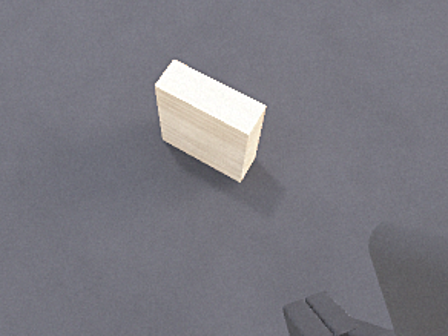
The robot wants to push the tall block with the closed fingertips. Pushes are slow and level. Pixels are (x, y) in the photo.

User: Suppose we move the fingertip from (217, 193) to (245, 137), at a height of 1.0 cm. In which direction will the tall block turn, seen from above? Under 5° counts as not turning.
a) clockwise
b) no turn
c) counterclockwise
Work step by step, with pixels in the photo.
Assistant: In the photo, it goes mostly up.
The center of mass is at (209, 124). Projected to the push's height, it's at (208, 142).
The push's line passes right of the center of mass.
Pushing up, right of the center of mass, turns it counterclockwise.
Answer: c
